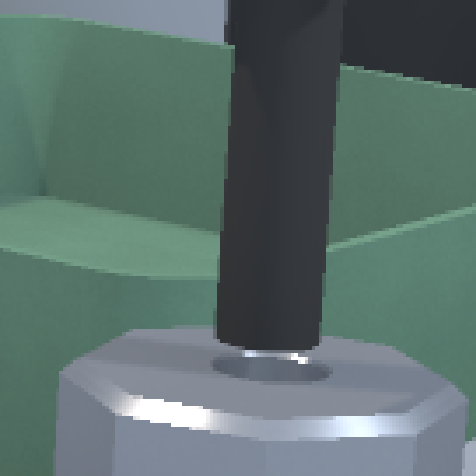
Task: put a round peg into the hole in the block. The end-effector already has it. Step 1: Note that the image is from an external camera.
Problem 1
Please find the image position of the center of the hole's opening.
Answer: (271, 367)
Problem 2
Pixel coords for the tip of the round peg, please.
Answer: (266, 339)
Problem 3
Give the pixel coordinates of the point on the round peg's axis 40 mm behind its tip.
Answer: (289, 11)
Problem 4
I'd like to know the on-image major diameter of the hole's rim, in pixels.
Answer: 113 px
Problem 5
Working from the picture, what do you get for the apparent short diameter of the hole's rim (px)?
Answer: 28 px
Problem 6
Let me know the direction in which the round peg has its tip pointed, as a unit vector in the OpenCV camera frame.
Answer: [-0.04, 0.98, 0.20]
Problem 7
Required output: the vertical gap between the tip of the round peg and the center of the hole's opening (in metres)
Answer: 0.0037 m
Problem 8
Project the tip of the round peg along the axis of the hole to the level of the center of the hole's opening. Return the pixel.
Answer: (264, 368)
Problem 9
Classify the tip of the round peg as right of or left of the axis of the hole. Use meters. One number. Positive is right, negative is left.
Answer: -0.0008
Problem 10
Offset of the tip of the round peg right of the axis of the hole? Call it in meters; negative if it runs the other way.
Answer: -0.0008
